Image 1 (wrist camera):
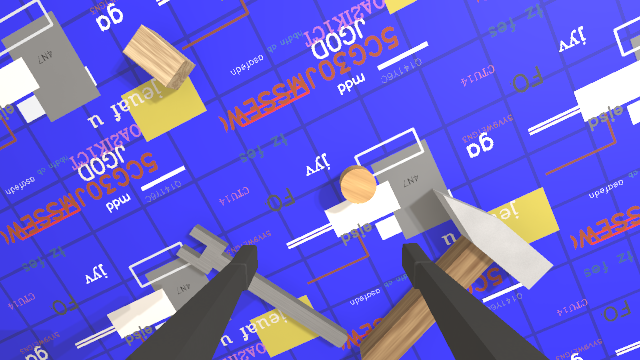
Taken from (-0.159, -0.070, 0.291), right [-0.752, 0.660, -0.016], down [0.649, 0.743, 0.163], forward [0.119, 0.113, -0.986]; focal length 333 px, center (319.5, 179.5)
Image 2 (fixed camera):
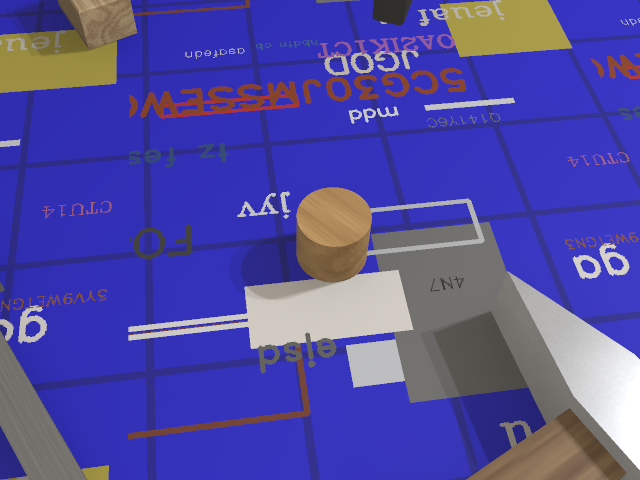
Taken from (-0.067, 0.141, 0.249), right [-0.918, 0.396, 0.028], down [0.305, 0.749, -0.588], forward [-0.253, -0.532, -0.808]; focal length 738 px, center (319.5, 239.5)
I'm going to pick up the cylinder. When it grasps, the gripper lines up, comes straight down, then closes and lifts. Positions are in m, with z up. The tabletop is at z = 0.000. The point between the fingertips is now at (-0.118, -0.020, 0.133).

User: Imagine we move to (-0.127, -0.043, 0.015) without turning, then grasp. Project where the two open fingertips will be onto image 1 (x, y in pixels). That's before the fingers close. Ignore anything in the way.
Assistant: (274, 175) and (360, 174)

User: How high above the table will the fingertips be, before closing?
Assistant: 0.015 m

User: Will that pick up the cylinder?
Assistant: No
